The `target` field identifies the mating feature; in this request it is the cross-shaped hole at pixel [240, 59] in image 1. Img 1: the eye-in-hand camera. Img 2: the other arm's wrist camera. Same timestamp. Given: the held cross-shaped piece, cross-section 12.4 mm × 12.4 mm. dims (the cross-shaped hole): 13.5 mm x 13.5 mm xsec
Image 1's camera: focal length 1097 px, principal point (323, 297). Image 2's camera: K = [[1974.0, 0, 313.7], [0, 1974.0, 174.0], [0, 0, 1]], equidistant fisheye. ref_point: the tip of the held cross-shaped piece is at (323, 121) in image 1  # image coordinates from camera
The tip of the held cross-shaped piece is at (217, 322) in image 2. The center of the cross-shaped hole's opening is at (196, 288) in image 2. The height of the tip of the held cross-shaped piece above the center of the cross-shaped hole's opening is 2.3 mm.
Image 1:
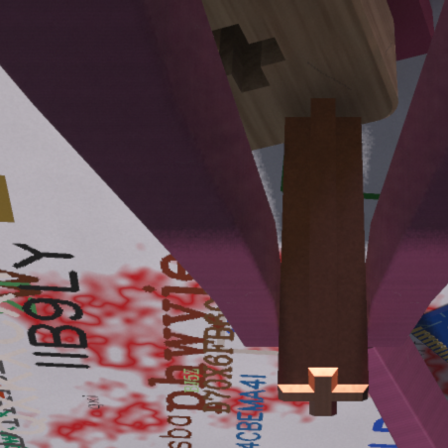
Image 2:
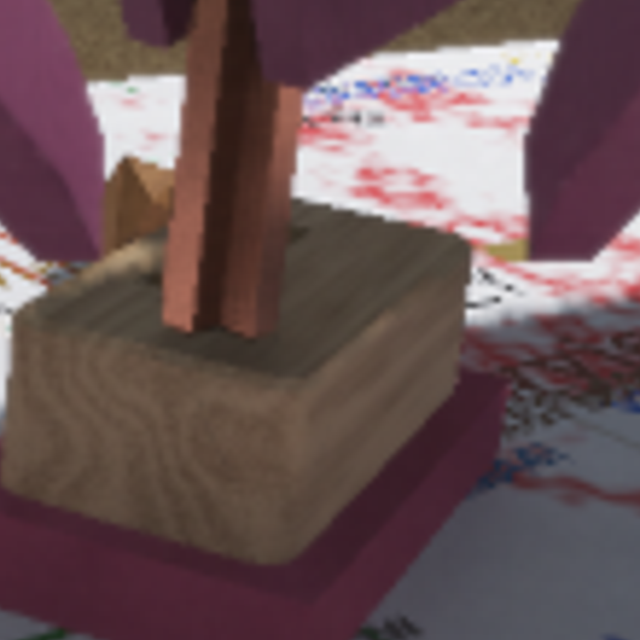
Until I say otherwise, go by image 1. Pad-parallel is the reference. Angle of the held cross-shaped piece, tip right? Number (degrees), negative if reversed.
0
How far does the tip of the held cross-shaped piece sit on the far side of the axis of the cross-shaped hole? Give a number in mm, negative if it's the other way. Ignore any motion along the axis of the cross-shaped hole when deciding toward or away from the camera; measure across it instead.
10.7
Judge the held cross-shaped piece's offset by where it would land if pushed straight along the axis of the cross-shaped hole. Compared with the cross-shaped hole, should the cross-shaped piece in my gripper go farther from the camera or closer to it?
It should go closer to the camera.
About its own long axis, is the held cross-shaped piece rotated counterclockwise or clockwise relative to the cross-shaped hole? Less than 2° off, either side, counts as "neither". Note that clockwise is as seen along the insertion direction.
clockwise
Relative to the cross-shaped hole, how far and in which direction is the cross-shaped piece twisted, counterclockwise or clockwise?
It's twisted 19° clockwise.
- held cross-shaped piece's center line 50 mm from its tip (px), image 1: (323, 383)
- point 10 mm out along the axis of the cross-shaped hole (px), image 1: (237, 104)
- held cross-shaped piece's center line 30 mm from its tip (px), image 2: (249, 36)
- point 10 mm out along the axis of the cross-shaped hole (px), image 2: (206, 202)
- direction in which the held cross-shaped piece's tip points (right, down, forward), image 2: [-0.12, 0.96, 0.26]
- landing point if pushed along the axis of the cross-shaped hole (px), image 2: (215, 344)
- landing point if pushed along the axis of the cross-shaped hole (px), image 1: (323, 111)
